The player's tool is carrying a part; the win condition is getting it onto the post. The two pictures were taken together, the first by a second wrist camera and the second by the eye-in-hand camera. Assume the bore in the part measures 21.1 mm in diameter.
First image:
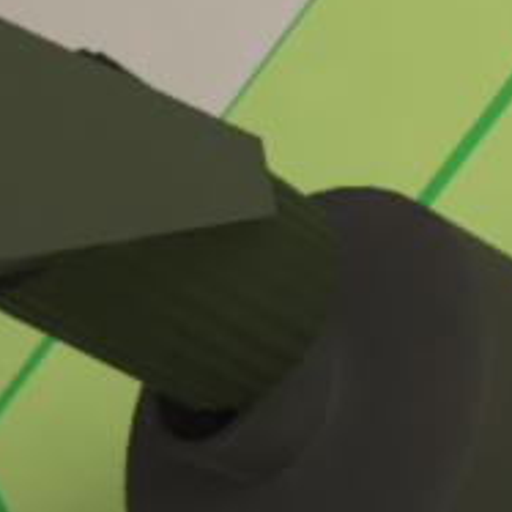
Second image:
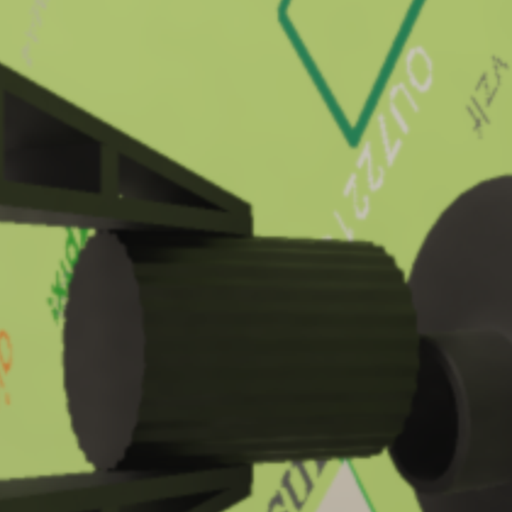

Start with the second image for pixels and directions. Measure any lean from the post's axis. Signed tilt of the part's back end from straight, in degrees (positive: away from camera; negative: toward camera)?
+2°
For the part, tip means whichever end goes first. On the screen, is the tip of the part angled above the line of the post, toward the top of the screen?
No
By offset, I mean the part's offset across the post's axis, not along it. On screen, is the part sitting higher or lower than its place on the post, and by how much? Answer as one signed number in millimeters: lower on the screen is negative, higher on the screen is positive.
+8.6 mm
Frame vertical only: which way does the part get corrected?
Toward the bottom
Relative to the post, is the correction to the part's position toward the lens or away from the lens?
Toward the lens
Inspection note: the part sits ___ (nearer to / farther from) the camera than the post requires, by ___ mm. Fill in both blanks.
Farther from, 5.2 mm
